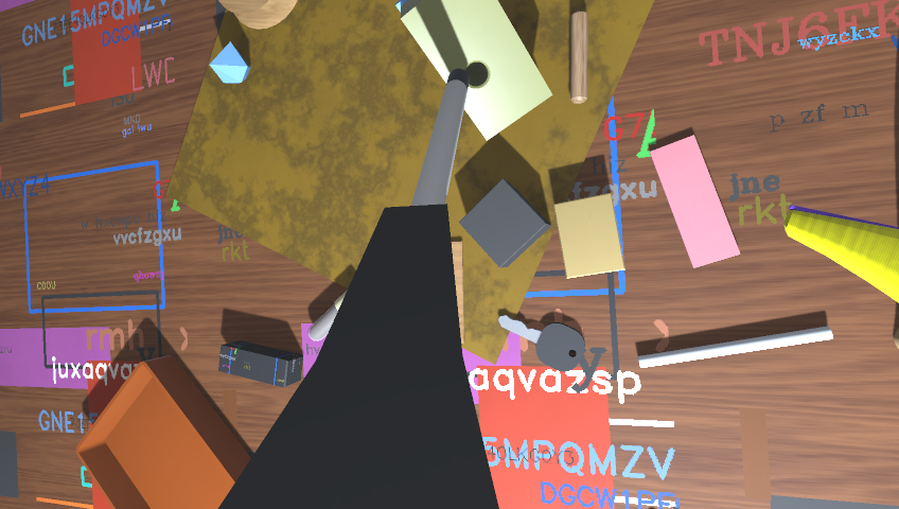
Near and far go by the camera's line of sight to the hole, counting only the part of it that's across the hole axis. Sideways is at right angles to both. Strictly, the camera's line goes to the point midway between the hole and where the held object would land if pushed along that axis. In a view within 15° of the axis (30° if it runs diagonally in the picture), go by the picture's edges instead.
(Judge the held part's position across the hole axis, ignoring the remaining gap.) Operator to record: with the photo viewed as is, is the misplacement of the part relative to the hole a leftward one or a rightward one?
Leftward
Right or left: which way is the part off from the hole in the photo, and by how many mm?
Left, 7.8 mm
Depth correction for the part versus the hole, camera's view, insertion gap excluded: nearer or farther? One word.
farther
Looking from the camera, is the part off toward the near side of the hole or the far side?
Near side
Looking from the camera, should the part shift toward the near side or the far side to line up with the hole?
Far side
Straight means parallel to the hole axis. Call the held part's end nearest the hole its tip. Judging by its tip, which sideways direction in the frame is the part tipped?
Right
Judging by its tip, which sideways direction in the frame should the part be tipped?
Left
